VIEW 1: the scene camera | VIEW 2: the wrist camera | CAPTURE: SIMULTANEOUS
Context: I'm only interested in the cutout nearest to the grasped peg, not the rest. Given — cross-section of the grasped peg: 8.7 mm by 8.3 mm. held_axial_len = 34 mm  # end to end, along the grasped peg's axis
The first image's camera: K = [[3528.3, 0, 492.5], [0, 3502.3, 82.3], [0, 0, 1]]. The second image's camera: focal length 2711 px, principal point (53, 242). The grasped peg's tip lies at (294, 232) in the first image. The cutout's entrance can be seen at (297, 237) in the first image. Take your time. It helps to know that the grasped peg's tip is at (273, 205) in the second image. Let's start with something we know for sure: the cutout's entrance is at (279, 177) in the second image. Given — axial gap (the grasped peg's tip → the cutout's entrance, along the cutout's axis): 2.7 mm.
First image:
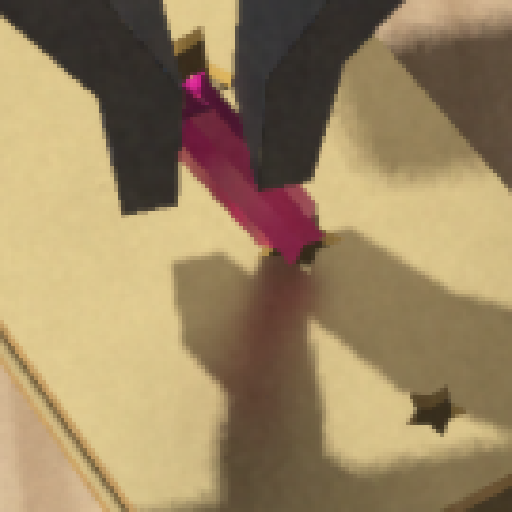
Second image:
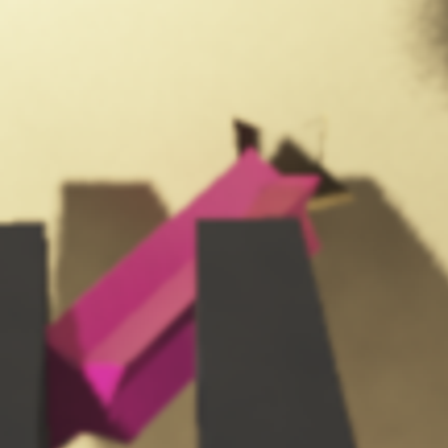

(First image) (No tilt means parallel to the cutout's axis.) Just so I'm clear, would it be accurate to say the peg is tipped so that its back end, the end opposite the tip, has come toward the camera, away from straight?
Yes

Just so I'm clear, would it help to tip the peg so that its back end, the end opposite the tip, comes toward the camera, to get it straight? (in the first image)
No

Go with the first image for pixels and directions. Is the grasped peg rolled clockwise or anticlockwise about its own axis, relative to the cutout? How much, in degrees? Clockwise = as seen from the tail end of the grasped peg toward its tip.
clockwise, 18 degrees

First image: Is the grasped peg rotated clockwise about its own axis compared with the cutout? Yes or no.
yes

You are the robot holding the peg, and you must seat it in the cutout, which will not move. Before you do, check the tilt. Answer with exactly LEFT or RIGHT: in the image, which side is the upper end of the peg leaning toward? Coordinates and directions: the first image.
LEFT

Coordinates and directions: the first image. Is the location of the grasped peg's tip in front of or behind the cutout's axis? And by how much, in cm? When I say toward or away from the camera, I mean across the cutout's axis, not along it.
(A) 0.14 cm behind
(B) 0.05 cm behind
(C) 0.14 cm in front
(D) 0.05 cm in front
C

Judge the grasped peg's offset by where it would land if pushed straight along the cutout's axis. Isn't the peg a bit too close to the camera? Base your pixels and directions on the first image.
Yes

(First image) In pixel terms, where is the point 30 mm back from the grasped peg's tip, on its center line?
(193, 120)

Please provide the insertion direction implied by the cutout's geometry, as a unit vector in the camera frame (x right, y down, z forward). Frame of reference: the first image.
[-0.02, 0.67, 0.74]

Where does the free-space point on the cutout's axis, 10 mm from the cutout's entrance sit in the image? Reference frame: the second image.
(286, 213)

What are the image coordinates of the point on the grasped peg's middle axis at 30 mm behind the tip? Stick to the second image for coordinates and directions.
(98, 370)

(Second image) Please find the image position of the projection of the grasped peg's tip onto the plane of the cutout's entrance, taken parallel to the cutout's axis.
(271, 195)

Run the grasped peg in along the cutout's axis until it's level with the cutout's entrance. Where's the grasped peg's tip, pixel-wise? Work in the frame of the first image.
(295, 246)
